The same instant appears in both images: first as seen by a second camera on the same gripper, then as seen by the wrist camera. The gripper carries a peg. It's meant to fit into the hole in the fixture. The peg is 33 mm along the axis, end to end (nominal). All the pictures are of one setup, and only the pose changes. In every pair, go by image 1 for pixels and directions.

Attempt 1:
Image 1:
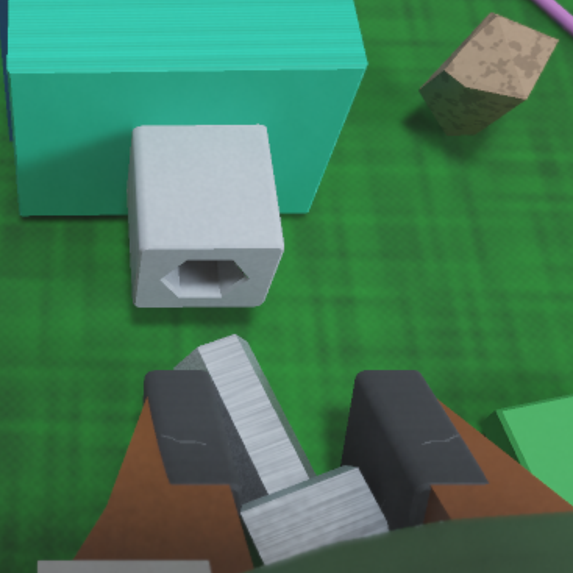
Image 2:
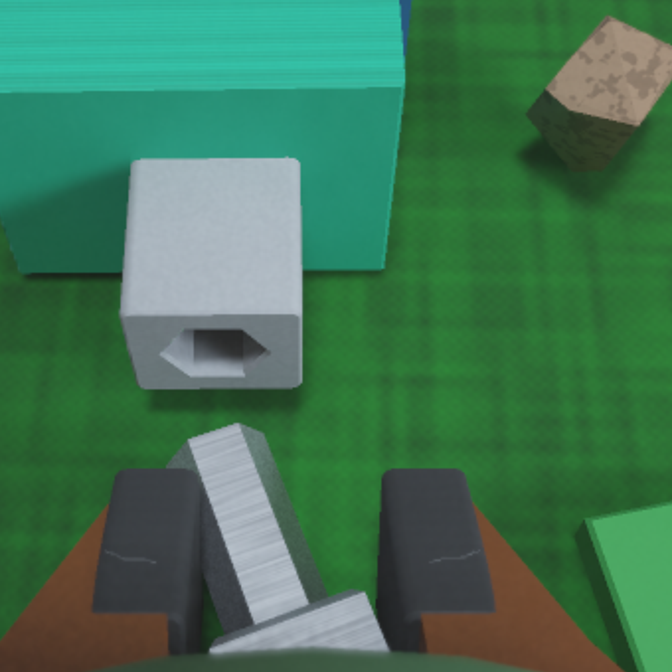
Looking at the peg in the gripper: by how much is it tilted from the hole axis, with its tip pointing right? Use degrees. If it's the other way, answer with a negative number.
-19.7

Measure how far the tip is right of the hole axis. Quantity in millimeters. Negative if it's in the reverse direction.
-0.2

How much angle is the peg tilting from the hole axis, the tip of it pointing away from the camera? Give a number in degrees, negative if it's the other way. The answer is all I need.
-4.9
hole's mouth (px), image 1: (204, 279)
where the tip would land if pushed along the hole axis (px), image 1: (204, 285)
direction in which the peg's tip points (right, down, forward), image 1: [-0.35, -0.82, 0.46]
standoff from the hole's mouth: 11.5 mm

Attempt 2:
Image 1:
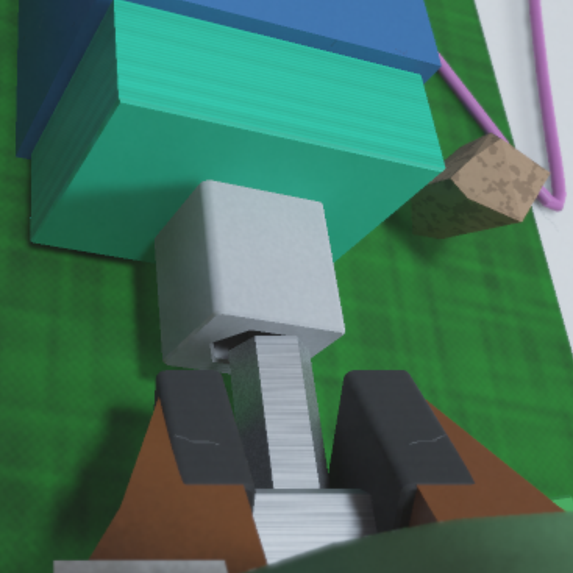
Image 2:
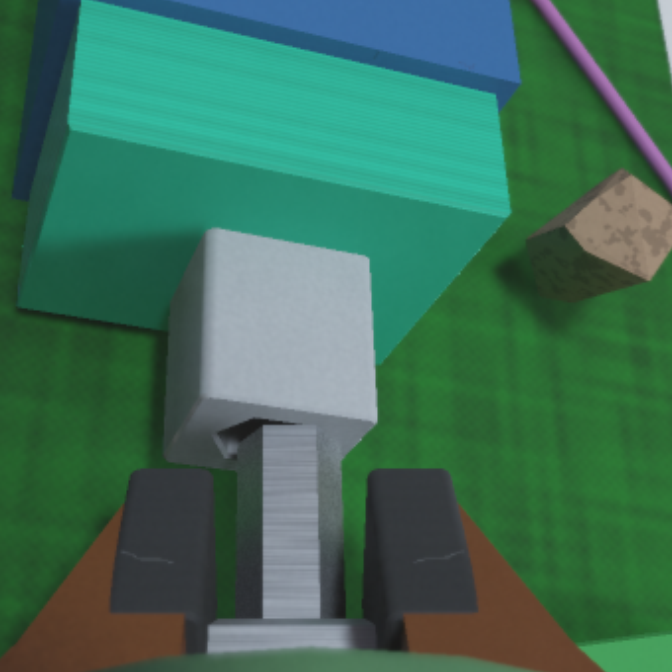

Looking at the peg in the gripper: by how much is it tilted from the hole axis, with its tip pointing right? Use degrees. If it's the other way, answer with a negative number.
0.0

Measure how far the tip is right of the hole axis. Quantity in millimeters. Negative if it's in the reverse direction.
2.5

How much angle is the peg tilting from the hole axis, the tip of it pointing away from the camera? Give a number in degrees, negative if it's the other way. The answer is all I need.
0.0
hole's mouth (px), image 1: (251, 349)
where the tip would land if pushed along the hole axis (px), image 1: (268, 350)
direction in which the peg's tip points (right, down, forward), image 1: [0.00, -0.86, 0.51]
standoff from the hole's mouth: 0.1 mm

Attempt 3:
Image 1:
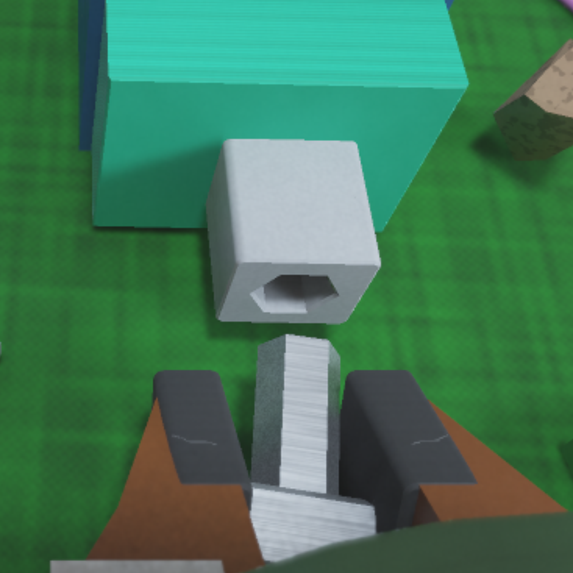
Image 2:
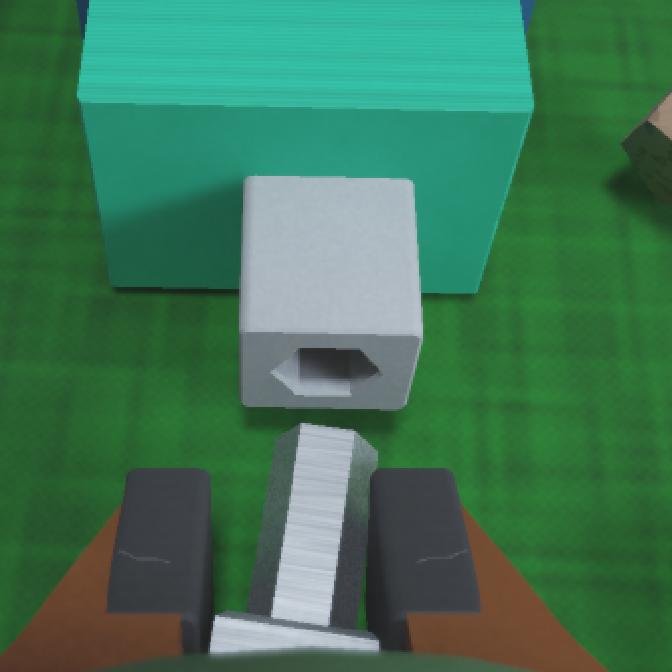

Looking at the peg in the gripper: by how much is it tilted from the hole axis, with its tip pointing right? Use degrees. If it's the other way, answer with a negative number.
8.8

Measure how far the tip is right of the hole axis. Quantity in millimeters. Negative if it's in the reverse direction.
-0.5

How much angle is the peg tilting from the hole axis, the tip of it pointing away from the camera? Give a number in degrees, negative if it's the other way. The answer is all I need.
-0.8
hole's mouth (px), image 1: (294, 294)
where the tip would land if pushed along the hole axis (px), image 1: (291, 299)
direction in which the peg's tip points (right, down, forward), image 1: [0.16, -0.87, 0.47]
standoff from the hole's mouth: 8.6 mm
